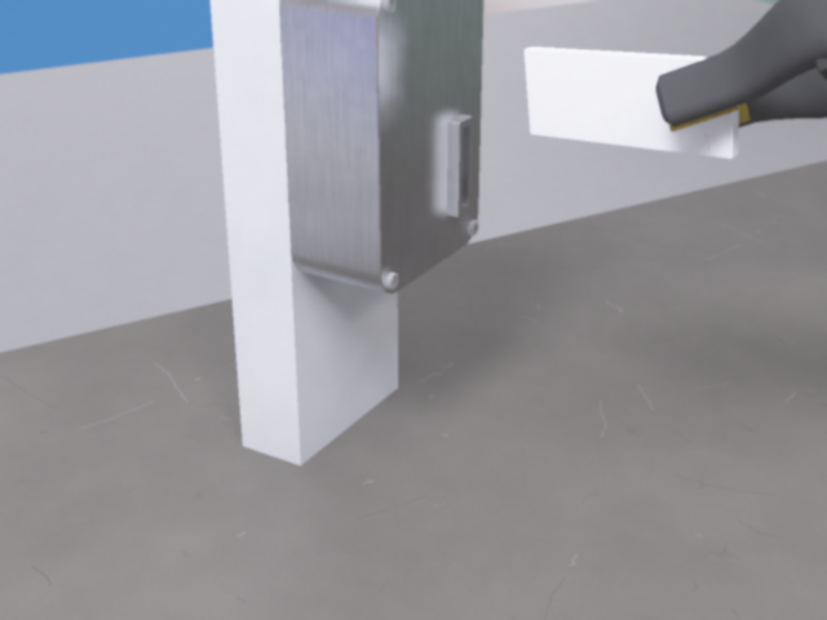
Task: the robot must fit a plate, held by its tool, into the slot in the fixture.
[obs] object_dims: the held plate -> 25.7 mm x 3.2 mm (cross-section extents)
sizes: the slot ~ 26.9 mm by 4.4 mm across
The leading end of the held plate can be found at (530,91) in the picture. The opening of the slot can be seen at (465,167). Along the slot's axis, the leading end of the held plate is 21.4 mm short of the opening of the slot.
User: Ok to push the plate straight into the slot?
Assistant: Not yet. Swing the plate's tail end 16° away from the camera, pivoting on its tip. Move the plate 26.4 mm down in the image and 7.7 mm away from the camera. Then guide it straight in.
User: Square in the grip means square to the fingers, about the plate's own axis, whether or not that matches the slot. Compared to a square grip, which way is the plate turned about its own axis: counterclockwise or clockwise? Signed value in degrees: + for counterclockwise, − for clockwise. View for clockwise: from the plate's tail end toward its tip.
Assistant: 25
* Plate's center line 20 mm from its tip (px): (582,95)
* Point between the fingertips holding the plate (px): (672,111)
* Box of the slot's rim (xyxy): [461, 124, 469, 208]
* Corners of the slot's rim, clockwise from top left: (463,128), (469,124), (468,204), (461,208)
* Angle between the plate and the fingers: 31°
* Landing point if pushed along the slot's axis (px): (468,82)
